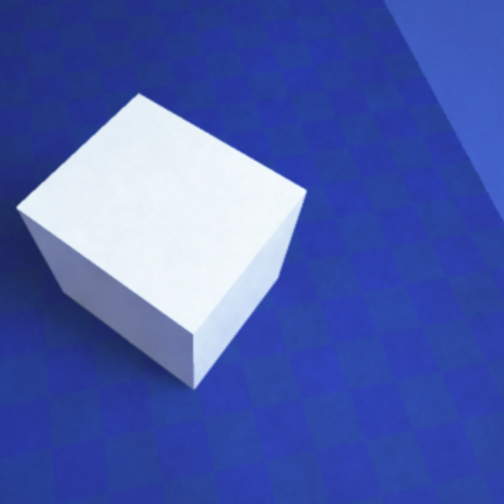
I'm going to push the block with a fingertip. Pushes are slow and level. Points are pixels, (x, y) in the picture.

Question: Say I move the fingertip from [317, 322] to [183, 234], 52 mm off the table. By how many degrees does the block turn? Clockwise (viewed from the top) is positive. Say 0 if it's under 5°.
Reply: 0
